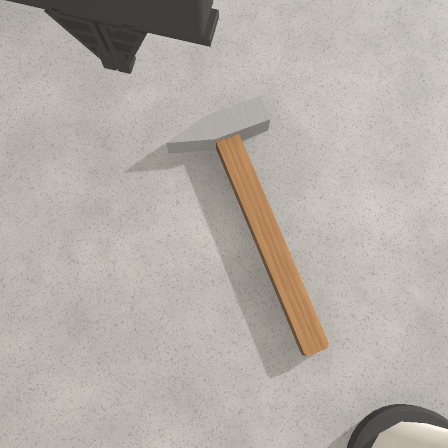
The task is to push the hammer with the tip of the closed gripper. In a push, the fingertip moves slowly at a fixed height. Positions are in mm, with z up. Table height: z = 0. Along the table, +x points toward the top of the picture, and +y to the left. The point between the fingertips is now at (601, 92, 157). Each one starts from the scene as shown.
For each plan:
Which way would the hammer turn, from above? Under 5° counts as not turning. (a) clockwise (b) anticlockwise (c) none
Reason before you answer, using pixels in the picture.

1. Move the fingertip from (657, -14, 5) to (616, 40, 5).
Center of mass: (230, 140)
Path: (278, 100) to (216, 144)
Looking along the push, its line passes 6 mm right of the center of mass.
Pushing on the right turns it counterclockwise.
Answer: b

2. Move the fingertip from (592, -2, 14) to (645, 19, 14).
Center of mass: (230, 140)
Path: (267, 168) to (241, 108)
Looking along the push, its line passes 18 mm right of the center of mass.
Pushing on the right turns it counterclockwise.
Answer: b
